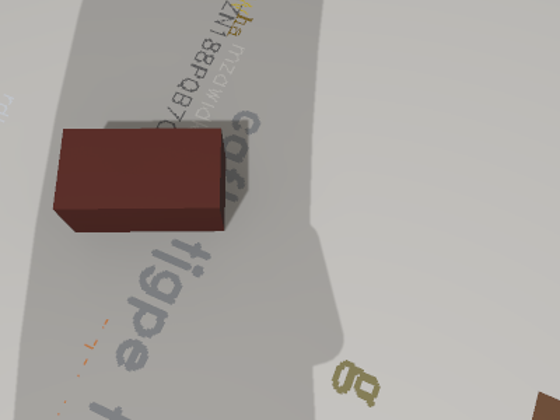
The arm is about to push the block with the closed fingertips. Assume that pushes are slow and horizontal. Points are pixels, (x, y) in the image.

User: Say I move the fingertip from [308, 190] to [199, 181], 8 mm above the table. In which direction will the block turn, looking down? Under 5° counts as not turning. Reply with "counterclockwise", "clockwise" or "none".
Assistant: none
